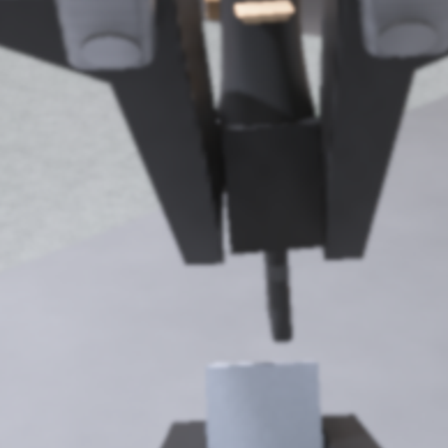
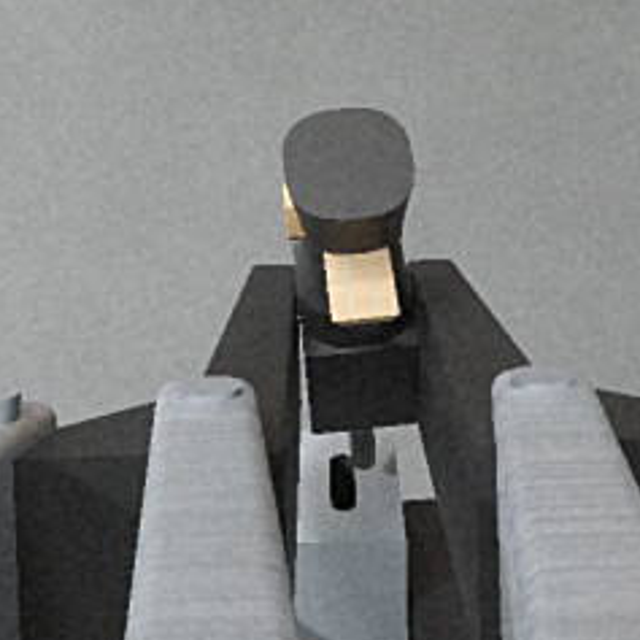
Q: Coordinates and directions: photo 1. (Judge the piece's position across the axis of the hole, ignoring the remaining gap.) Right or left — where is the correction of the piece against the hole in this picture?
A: Left
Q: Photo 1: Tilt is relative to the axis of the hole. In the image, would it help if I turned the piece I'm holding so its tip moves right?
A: No
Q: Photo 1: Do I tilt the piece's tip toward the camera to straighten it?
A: Yes.
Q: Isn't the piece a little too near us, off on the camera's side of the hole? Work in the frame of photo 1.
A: No
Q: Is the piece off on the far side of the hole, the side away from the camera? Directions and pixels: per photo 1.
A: Yes
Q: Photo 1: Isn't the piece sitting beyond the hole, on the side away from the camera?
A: Yes
